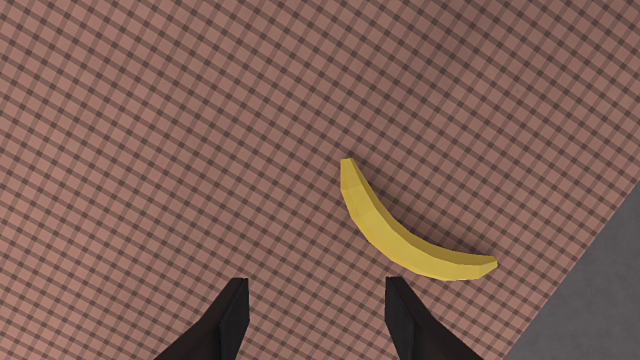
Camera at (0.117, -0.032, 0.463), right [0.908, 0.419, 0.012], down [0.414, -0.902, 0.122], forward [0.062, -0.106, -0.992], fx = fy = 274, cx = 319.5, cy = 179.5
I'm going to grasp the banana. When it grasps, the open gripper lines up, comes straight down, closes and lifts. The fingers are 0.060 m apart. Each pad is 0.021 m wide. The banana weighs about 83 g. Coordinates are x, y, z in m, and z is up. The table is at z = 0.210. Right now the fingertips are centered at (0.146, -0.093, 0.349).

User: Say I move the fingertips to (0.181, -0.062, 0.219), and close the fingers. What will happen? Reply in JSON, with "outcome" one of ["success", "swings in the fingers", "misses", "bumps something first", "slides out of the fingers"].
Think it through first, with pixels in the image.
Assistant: Open fingertips: (333, 206) and (398, 205)
Their height above the table: 0.009 m
Way in: clear.
The fingers overlap it by 0.018 m from their tips.
Width at the pads: 0.044 m
Once gripped, the pads press on it about 10° from head-on.
Weight: about 83 g
Center of mass: (406, 238), 0.047 m horizontally from the middle of where it's gripped
The pads can hold that.
Answer: {"outcome": "success"}

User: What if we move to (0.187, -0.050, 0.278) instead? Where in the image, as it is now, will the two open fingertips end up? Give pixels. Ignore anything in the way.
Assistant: (353, 212) and (439, 212)

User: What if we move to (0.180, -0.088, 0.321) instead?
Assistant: (322, 287) and (431, 286)

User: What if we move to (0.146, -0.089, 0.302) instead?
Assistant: (270, 251) and (368, 250)
